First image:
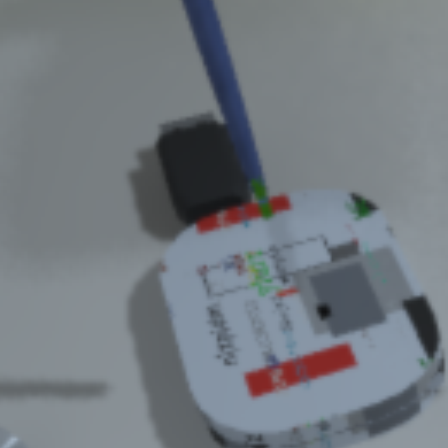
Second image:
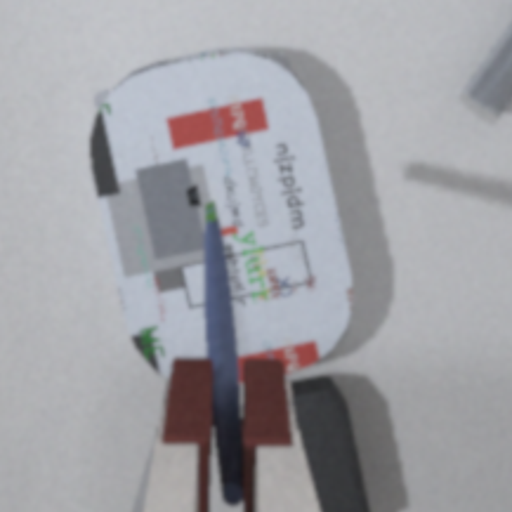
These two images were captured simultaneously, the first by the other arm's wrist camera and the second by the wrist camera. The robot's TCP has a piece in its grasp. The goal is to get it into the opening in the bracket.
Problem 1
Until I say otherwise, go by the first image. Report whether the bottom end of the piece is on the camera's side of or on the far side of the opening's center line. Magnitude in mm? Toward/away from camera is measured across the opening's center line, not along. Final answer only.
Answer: Camera's side, 5 mm

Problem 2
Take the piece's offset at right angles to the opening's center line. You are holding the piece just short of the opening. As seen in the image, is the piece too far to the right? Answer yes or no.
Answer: No

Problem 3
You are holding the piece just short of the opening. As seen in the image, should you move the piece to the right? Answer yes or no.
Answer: Yes

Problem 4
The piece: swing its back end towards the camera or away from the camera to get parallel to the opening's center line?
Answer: Towards

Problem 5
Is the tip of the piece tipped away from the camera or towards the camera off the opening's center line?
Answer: Towards

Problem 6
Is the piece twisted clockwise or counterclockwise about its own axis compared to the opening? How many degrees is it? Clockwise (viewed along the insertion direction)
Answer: Unclear from this view: somewhere between 8° clockwise and 20° counterclockwise. I'd look again from closer, or from another side.
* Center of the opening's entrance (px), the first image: (323, 311)
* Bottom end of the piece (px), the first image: (267, 214)
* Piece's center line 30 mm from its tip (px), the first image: (212, 47)
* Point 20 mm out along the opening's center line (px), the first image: (302, 234)
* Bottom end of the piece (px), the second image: (211, 210)
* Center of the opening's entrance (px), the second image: (193, 196)
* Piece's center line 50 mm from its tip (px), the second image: (223, 375)
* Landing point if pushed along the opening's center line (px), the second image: (214, 171)
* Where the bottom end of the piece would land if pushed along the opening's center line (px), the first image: (302, 332)
